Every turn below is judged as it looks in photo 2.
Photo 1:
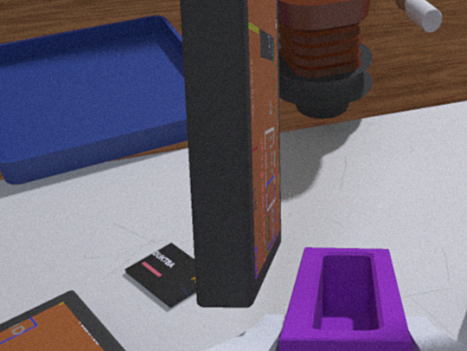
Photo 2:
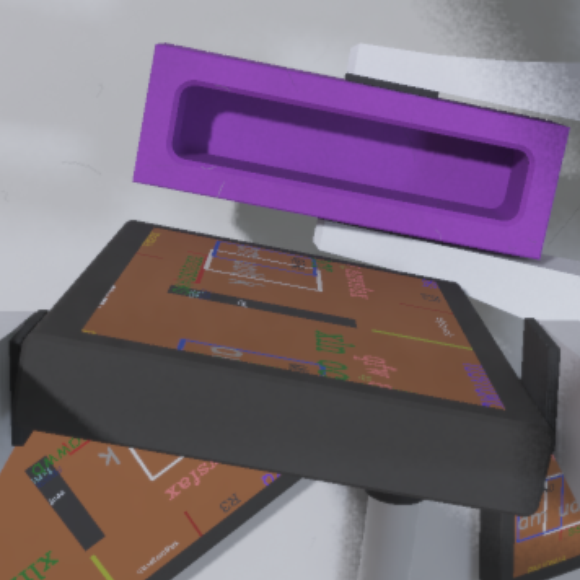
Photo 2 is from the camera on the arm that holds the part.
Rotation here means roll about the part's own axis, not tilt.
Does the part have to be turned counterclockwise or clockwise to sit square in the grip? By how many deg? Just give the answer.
counterclockwise, 10°
